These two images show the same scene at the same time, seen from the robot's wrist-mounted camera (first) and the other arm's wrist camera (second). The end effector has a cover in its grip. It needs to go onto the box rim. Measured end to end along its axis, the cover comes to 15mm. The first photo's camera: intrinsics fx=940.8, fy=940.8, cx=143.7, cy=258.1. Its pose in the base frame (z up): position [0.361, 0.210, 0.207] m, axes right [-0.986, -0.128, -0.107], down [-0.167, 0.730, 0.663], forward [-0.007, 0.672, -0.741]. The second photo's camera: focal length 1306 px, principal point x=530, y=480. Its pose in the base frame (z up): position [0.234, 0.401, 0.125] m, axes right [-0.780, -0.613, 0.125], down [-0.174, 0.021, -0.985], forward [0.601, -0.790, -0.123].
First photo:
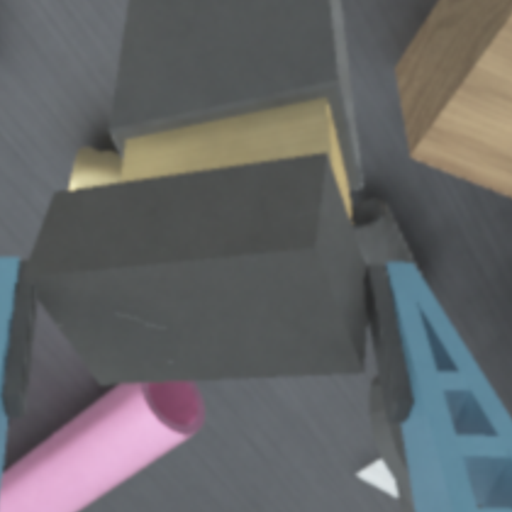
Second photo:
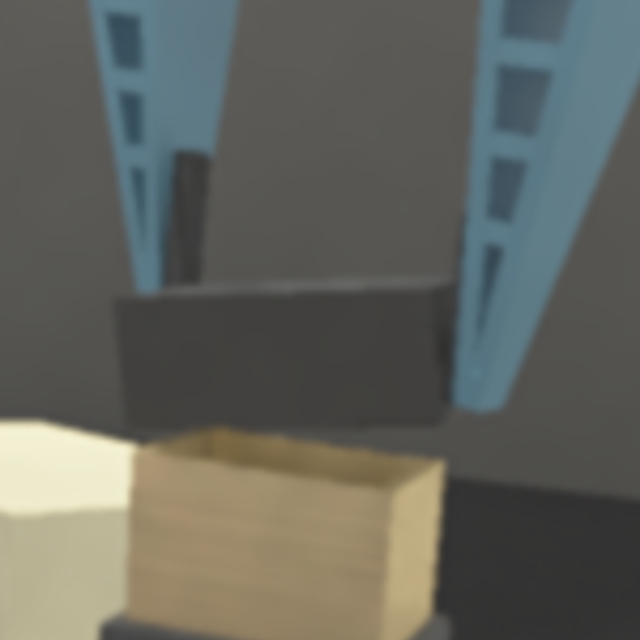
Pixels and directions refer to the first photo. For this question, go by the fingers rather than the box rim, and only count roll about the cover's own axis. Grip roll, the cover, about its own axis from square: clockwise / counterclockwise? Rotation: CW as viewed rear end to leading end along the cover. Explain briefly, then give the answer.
Across its leading end, its midline runs from x=91, y=247 to x=350, y=218
Square in the fingers, that would run from x=79, y=212 to x=352, y=256
So it's rolled about 23° counterclockwise
So: counterclockwise
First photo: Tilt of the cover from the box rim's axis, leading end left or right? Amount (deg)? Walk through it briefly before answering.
Leading end at x=213, y=234
10 mm back along its center line: x=200, y=292
If it were straight, that would be at x=211, y=290
The difference has a component of 10.7 px left
At about 7.86 px/mm, that's 10.7 / 7.86 = 1.4 mm
Its rear end leans asin(1.4 / 10) = 8° that way, so its leading end points right
So: 8° right
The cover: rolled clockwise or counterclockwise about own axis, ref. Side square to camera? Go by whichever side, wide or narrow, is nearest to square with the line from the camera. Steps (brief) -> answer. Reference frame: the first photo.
Across its leading end, its midline runs from x=91, y=247 to x=350, y=218
Square to the camera, that would run from x=79, y=205 to x=350, y=263
So it's rolled about 27° counterclockwise
So: counterclockwise
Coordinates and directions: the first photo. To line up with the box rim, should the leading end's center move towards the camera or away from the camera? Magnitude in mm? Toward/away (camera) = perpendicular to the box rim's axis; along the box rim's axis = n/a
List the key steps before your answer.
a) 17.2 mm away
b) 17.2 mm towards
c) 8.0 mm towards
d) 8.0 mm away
The first photo: leading end at x=213, y=234, box rim at x=237, y=254
The second photo: leading end at x=314, y=413, box rim at x=292, y=456
Let g be the gap along the axis, d the offset away from the first photo's camera, and s the offset to the right in the first photo
s ≈ -3.4 mm
In the first photo it looks -2.7 mm out along the axis: 0.73 g + 0.68 d + 0.01 s = -2.7
In the second photo it looks 5.5 mm out along the axis: 0.97 g - 0.17 d - 0.14 s = 5.5
Solving: g = 3.8 mm, d = -8.0 mm
So: d
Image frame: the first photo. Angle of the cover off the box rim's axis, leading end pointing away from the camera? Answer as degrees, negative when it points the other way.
-2
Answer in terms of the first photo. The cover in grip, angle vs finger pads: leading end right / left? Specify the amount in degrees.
11° right
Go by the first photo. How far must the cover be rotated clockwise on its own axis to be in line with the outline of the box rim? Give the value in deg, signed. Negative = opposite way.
+3
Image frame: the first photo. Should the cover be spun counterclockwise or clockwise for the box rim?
Clockwise
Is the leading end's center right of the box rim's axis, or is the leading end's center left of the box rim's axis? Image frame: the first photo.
left
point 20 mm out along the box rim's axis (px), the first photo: x=236, y=368
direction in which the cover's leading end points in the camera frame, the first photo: [0.21, -0.76, 0.62]
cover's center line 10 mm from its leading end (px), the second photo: x=307, y=330
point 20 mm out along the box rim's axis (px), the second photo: x=302, y=283
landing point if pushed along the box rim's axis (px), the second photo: x=312, y=442
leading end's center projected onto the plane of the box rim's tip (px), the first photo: x=213, y=214
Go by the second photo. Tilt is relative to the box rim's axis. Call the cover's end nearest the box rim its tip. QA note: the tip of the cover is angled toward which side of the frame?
Right
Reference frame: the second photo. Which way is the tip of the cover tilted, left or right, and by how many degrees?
Right, 8 degrees
